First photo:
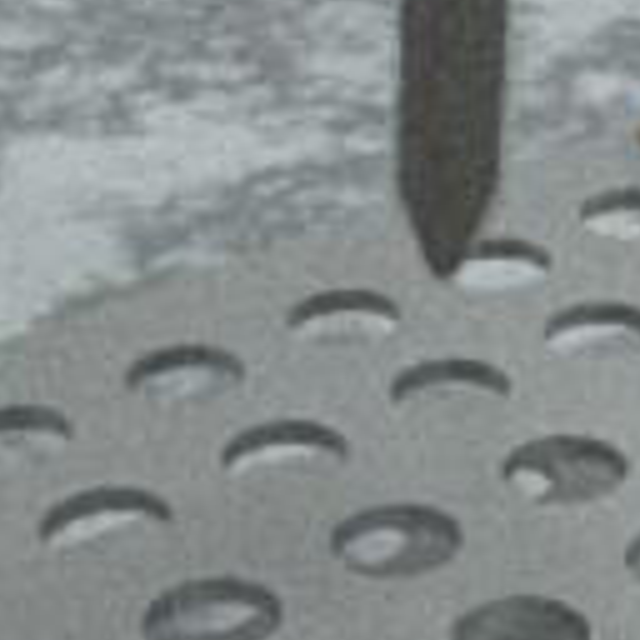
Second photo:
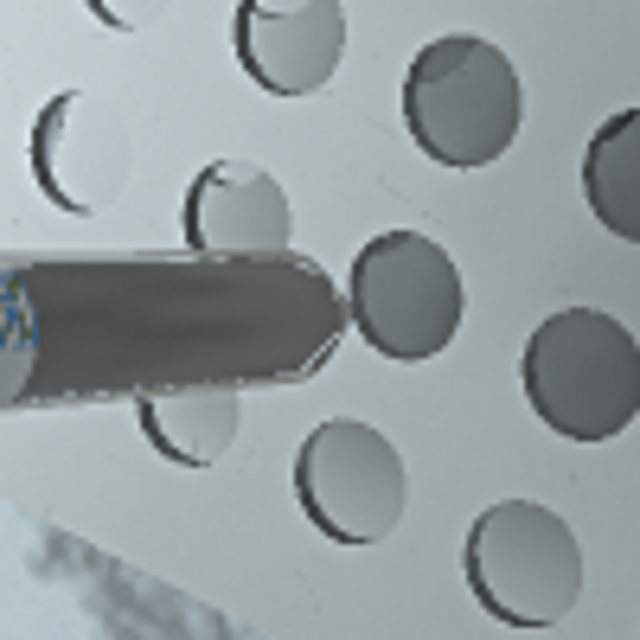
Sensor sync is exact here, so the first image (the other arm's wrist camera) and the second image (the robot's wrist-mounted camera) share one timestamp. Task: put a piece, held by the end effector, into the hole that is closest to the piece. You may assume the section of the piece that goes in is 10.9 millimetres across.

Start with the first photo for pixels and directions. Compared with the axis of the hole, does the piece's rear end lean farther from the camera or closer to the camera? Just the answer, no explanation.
closer

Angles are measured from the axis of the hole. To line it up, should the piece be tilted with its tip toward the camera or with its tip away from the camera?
Tilt it 5° with its tip toward the camera.

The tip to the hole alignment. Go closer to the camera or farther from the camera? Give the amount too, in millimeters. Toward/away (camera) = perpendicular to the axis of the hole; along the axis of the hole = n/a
farther, 0.3 mm

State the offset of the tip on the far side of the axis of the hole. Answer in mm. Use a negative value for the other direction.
-0.3
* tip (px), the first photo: [443, 278]
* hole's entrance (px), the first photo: [449, 388]
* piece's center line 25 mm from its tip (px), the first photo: [453, 41]
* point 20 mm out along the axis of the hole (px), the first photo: [441, 200]
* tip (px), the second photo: [339, 314]
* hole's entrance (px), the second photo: [404, 296]
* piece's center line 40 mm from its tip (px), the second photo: [73, 328]
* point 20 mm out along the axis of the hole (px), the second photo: [287, 328]
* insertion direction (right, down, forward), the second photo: [0.42, -0.14, 0.90]
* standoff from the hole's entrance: 12.1 mm
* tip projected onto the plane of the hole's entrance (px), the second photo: [407, 295]
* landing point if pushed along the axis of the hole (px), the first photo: [448, 390]
